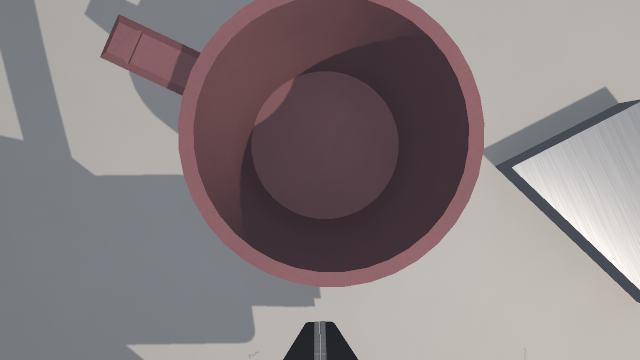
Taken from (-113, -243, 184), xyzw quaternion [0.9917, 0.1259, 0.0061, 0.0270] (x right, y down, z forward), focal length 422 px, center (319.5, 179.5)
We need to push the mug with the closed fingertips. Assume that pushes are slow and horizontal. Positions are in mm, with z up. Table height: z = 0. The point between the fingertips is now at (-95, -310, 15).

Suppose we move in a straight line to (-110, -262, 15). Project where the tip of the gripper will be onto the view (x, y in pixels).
(314, 202)

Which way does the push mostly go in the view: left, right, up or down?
up

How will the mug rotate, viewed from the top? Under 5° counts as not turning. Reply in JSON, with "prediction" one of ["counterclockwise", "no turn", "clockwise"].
{"prediction": "no turn"}
